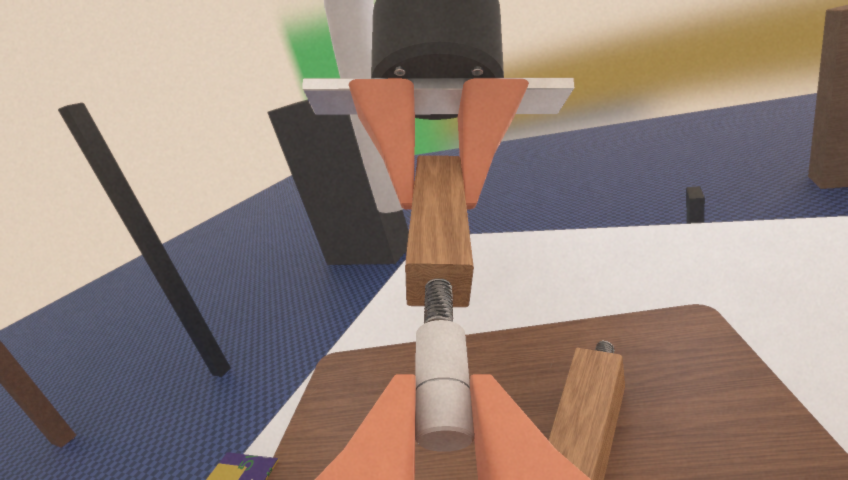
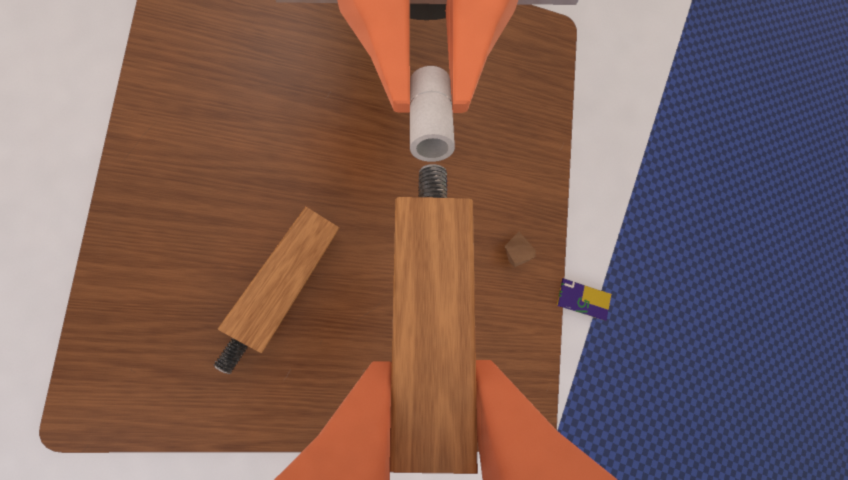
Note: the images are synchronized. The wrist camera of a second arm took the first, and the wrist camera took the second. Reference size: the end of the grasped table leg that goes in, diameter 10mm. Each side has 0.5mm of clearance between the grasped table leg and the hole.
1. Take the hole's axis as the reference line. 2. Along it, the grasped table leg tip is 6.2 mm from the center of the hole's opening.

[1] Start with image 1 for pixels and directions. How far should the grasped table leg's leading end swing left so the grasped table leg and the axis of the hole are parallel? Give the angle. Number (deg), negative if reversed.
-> -2
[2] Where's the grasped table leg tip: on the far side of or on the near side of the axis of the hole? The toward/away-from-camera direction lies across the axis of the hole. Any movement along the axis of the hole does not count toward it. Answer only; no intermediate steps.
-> far side
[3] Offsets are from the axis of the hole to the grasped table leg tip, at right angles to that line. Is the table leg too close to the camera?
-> No.
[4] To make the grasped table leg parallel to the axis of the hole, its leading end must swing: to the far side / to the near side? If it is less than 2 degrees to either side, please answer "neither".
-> neither
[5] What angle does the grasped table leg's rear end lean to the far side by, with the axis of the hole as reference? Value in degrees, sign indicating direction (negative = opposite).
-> 1
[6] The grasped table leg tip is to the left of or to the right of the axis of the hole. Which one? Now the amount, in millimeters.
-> left, 0.5 mm
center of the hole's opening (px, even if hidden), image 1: [440, 334]
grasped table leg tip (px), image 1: [438, 326]
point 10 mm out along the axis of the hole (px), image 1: [439, 308]
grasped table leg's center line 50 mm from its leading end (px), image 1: [438, 226]
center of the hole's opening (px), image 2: [432, 148]
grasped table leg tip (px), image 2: [432, 171]
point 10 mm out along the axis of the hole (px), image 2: [433, 173]
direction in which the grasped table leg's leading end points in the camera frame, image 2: [0.02, -0.90, 0.43]
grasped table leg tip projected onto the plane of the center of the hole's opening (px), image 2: [432, 157]
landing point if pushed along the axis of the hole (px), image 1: [439, 343]
